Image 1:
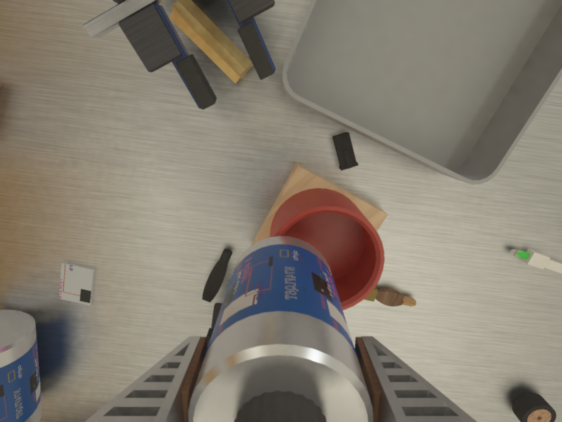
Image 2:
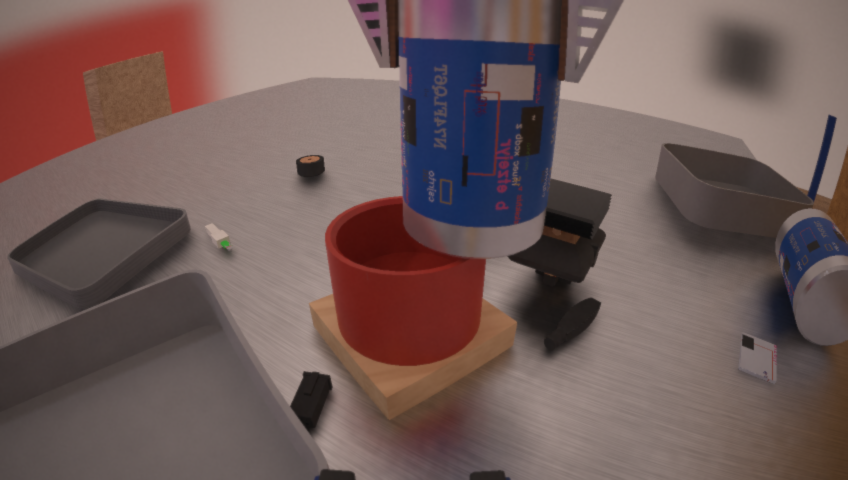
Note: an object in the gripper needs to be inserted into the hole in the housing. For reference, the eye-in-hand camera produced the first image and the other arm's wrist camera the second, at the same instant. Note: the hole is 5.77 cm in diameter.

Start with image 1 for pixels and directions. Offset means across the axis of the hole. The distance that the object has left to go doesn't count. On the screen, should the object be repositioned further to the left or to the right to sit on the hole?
It should be repositioned further to the right.
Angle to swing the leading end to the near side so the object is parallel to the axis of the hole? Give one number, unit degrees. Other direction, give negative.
0.6
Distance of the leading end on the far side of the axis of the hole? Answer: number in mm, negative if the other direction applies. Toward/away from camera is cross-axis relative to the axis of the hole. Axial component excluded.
6.6
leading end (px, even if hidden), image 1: (281, 281)
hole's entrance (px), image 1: (325, 262)
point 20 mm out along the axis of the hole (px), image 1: (331, 279)
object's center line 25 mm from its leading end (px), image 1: (281, 305)
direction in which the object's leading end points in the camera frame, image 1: [0.01, -0.27, 0.96]
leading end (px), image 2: (473, 223)
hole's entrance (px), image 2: (406, 228)
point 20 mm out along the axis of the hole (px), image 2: (405, 182)
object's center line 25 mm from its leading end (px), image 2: (476, 165)
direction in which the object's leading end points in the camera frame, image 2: [0.01, 0.86, 0.51]
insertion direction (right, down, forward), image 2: [0.01, 0.87, 0.50]
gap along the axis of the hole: 2.6 mm
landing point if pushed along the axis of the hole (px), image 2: (473, 229)
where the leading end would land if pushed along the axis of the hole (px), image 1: (281, 279)
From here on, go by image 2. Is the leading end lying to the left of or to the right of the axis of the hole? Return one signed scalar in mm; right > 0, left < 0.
27.0
